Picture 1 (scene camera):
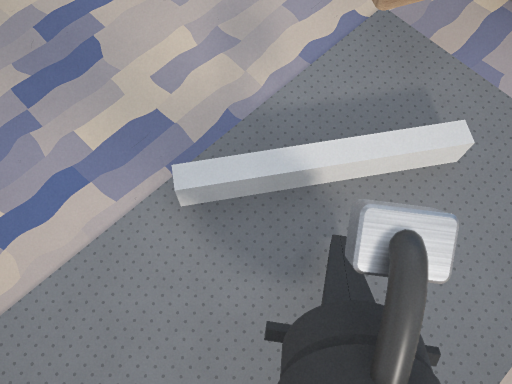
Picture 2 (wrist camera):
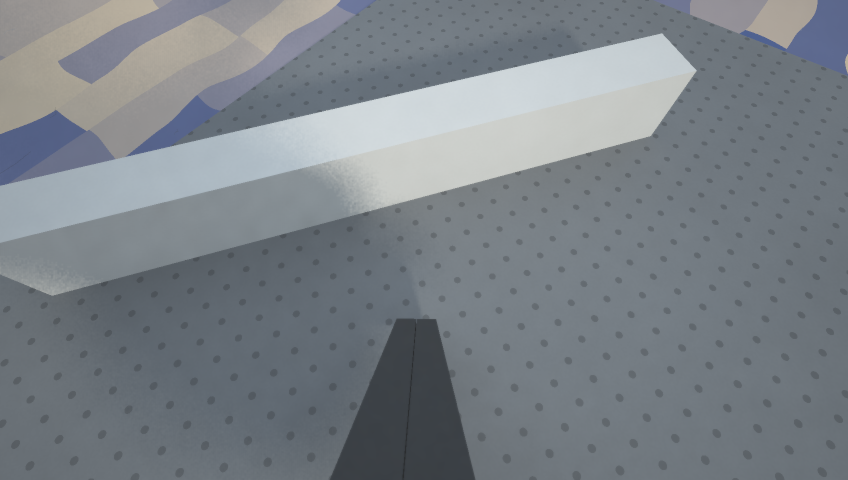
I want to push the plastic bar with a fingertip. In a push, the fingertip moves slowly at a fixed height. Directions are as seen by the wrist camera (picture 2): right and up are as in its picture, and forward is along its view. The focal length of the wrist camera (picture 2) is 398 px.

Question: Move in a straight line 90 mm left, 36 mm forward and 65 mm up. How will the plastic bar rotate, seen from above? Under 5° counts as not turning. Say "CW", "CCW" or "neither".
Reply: CW
